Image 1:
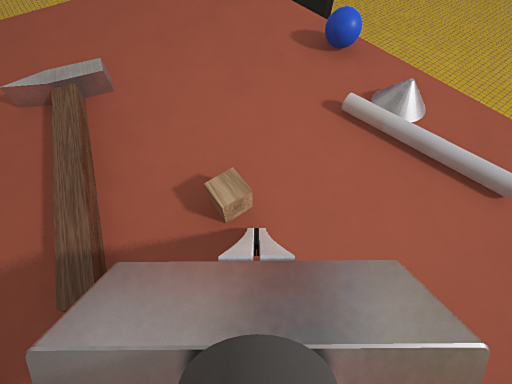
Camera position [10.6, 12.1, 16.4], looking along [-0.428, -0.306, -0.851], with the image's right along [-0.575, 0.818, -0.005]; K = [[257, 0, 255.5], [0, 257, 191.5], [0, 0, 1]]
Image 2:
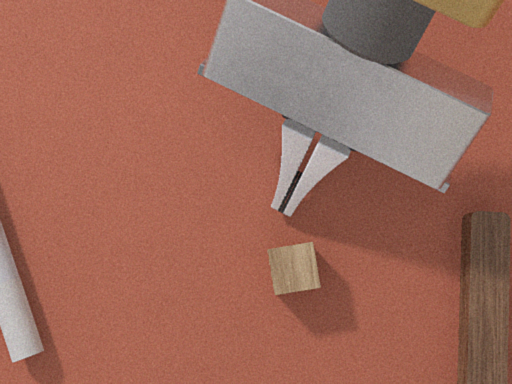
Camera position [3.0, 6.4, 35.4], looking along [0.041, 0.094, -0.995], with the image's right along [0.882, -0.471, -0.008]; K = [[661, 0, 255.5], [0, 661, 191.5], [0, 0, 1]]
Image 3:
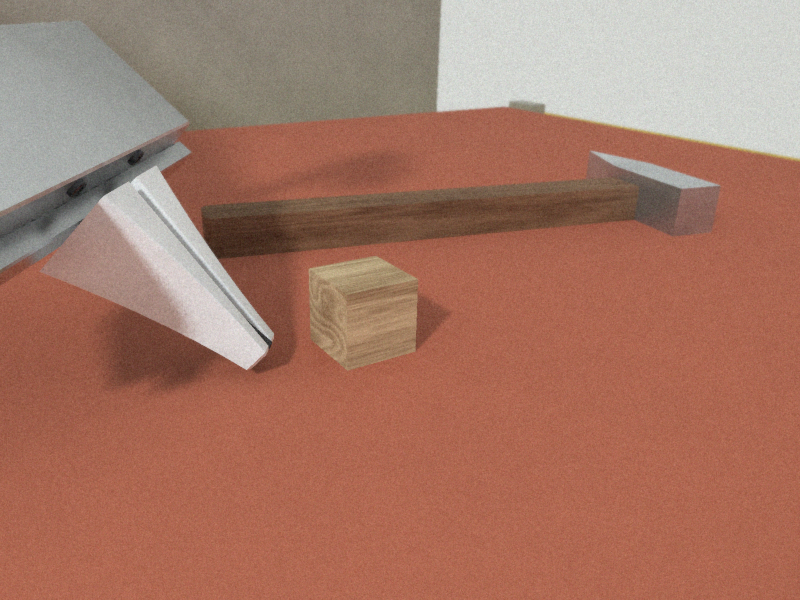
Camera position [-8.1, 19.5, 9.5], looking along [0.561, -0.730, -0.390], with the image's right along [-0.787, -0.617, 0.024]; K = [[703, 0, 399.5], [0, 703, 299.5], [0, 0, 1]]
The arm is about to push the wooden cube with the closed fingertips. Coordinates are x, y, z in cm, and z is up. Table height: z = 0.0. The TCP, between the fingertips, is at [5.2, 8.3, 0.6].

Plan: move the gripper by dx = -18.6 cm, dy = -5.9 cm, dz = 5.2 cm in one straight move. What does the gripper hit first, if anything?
Nothing

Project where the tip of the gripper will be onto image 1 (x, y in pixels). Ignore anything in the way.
[323, 8]

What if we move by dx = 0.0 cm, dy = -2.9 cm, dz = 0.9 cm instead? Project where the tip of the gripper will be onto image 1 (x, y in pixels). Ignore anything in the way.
[220, 204]

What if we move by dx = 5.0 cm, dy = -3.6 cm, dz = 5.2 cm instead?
[125, 229]
